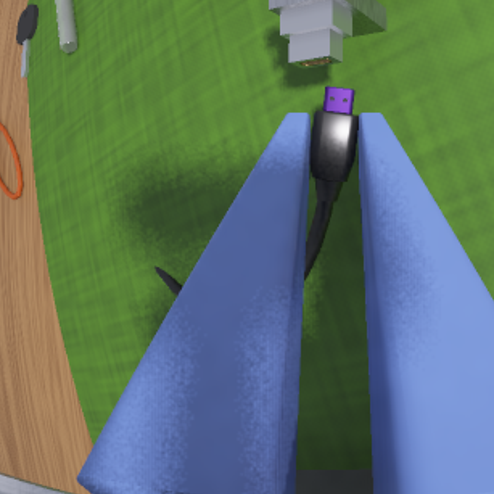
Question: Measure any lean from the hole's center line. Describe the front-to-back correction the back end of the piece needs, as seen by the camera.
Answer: Leaning toward the camera
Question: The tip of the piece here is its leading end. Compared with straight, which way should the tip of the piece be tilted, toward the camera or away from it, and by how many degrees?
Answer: Away from the camera, 10°
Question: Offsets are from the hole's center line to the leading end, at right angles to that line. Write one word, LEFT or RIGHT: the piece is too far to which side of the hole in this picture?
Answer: RIGHT
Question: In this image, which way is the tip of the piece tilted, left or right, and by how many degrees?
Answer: Right, 7 degrees
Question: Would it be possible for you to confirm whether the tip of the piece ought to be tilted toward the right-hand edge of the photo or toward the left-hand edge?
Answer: It ought to be tilted toward the left-hand edge.
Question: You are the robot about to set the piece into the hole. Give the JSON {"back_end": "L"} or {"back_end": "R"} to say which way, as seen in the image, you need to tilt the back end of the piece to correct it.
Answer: {"back_end": "R"}
